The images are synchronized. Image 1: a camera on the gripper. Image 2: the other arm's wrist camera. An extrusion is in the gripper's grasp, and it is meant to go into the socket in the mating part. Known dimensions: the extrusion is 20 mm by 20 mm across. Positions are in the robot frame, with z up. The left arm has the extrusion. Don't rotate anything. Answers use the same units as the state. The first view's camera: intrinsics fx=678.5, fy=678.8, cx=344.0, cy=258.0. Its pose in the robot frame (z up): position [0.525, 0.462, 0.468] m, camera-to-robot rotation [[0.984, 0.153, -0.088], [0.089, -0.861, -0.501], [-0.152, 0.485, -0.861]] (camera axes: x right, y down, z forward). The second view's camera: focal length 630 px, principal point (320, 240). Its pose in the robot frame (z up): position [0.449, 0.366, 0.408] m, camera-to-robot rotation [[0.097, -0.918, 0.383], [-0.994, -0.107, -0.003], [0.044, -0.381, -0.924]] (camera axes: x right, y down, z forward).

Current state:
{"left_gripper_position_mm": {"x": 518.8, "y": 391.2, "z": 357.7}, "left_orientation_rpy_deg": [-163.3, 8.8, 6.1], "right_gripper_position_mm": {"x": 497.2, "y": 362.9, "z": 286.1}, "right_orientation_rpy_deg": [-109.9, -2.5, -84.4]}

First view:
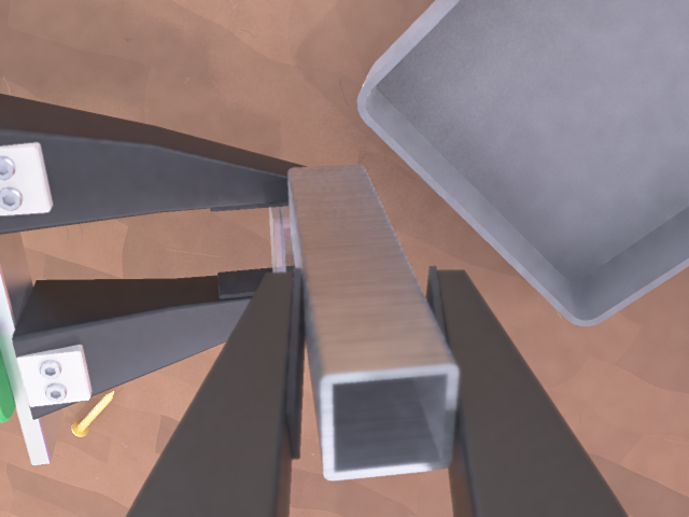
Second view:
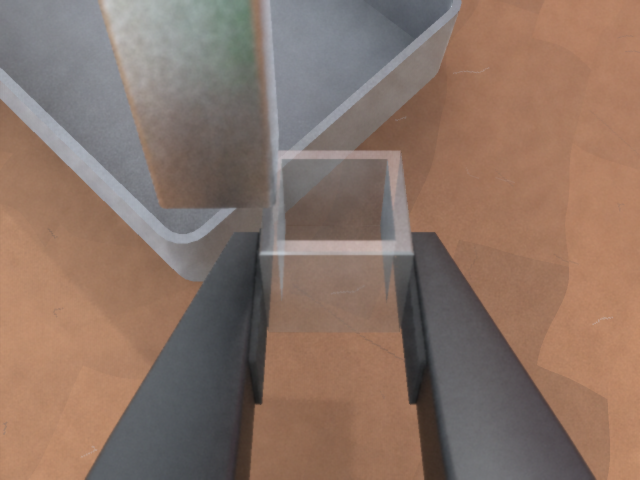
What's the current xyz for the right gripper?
{"x": 497.2, "y": 362.9, "z": 286.1}

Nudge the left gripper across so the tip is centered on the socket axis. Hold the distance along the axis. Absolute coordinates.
{"x": 520.1, "y": 370.8, "z": 358.8}
